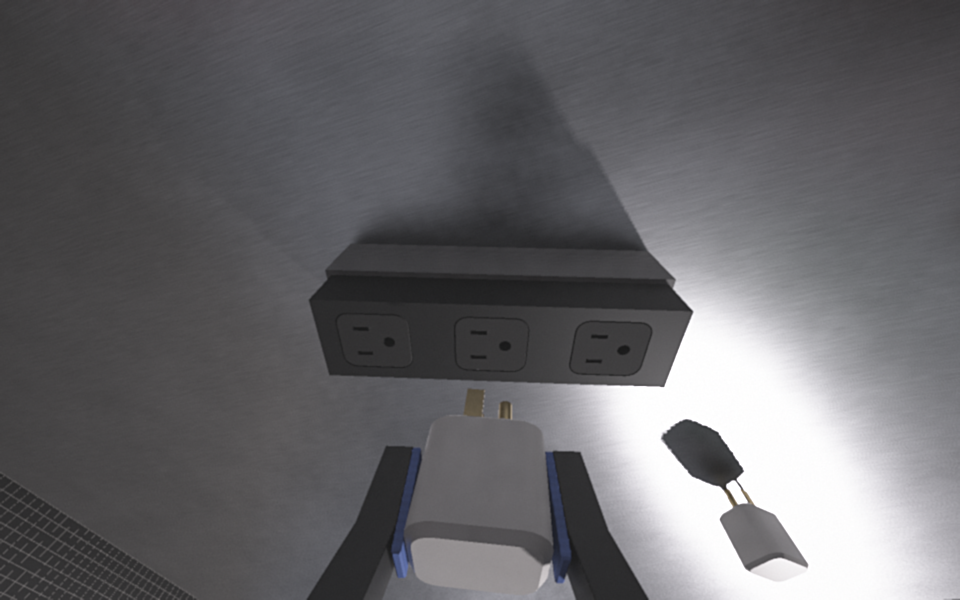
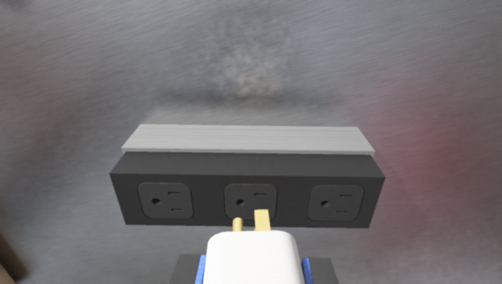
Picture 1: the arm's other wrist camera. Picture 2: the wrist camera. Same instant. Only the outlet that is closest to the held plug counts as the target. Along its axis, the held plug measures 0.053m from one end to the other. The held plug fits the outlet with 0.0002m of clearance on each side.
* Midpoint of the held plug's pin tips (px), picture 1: x=489, y=403
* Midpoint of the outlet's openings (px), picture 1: x=490, y=345
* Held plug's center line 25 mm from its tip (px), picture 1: x=484, y=463
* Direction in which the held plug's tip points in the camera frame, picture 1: [0.09, -0.50, 0.86]
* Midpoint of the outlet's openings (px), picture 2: x=250, y=202
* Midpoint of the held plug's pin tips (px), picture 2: x=250, y=220
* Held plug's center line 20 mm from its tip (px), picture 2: x=251, y=256
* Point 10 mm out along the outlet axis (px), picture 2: x=250, y=215
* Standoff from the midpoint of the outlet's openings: 22 mm
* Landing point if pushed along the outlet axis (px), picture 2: x=250, y=189
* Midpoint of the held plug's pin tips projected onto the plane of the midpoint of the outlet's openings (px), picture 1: x=490, y=363
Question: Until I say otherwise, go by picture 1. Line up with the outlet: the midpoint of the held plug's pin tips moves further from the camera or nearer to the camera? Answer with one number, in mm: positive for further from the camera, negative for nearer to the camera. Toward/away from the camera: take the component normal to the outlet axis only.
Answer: -10
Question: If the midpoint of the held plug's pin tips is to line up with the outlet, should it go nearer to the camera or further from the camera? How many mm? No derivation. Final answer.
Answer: Nearer, 10 mm
